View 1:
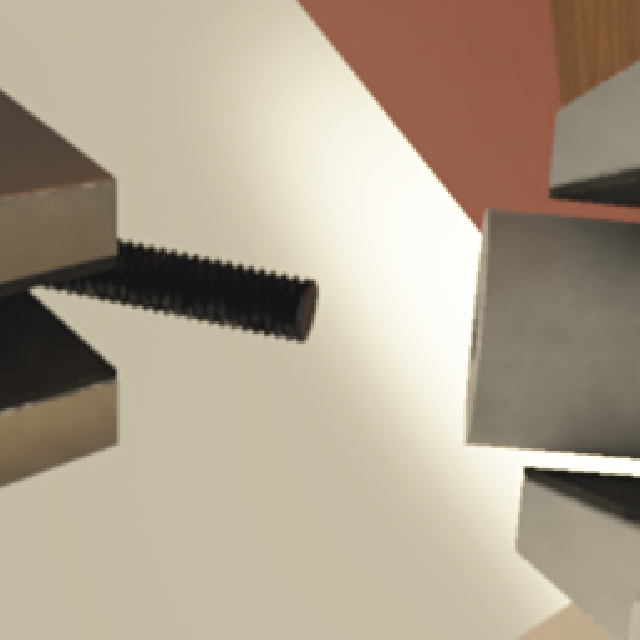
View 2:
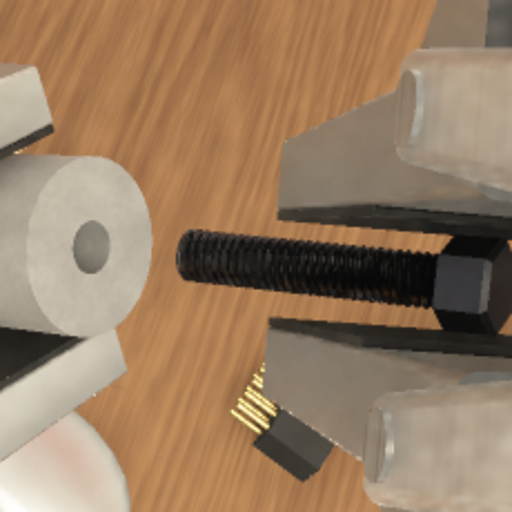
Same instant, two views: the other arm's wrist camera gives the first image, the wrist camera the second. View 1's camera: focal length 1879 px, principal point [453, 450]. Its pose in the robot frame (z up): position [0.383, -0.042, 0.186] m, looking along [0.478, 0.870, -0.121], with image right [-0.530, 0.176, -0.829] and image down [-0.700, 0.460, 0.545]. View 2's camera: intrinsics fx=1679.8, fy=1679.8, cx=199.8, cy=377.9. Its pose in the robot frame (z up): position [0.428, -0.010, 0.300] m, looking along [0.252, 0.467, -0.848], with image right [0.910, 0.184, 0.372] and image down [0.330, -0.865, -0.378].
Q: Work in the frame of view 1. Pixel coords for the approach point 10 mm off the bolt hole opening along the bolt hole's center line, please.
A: [340, 314]

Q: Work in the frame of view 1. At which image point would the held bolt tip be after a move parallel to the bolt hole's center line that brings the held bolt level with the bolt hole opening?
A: [475, 327]

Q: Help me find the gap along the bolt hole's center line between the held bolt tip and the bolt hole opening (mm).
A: 12.3 mm

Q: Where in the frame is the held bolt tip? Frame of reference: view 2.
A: [188, 255]

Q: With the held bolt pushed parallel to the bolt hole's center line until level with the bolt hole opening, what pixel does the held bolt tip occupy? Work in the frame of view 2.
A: [92, 247]

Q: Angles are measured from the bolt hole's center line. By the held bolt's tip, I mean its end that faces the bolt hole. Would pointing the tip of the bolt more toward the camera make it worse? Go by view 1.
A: Yes

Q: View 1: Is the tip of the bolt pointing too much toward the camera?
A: Yes

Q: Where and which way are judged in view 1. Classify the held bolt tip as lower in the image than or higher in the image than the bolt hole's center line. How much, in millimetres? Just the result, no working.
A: 0.0 mm

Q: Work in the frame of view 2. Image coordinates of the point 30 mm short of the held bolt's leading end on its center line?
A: [499, 288]

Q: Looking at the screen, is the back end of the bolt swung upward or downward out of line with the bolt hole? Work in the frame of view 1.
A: upward

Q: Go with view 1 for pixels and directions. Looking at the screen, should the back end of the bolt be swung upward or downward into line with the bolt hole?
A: downward

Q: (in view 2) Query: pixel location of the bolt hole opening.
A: [91, 247]

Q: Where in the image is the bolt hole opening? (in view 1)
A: [475, 327]

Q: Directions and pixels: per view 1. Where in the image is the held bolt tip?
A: [309, 312]

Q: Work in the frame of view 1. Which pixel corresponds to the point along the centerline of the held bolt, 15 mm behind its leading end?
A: [116, 270]
